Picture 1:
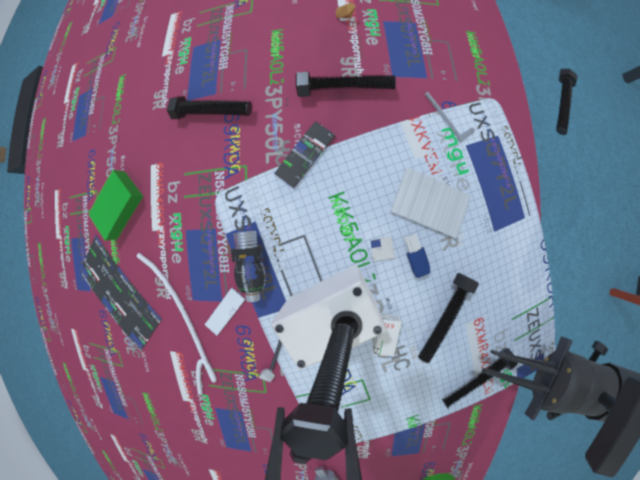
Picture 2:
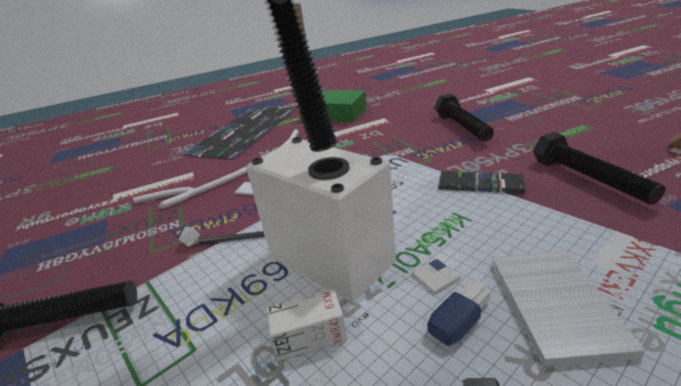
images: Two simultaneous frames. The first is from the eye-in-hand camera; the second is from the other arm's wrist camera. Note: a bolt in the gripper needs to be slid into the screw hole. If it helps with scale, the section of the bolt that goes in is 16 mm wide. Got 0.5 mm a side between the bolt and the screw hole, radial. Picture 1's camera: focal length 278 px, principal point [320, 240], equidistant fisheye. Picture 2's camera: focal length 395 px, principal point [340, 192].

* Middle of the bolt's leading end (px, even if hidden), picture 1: [343, 332]
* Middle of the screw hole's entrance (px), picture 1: [346, 326]
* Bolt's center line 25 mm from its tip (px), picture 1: [337, 352]
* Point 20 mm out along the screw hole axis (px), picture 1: [346, 338]
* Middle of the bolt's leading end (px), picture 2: [324, 146]
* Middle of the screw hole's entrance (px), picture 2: [328, 166]
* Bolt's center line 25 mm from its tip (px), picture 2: [310, 102]
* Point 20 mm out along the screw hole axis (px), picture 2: [323, 132]
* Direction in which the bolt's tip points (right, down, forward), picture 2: [0.26, 0.86, 0.44]
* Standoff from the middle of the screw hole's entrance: 11.2 mm
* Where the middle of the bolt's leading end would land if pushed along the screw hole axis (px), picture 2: [326, 164]
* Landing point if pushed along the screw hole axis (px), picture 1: [343, 326]

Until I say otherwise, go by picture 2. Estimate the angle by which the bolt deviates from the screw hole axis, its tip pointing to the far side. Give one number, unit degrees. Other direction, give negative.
-4.9

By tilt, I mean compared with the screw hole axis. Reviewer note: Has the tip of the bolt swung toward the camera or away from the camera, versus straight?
The tip has swung 4.9° toward the camera.

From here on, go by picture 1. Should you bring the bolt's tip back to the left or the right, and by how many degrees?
The left, 6.9°

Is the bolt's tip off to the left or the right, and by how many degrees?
The right, 6.9°

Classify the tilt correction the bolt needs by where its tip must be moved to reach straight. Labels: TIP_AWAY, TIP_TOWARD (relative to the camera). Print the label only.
TIP_AWAY

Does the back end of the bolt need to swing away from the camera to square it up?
No
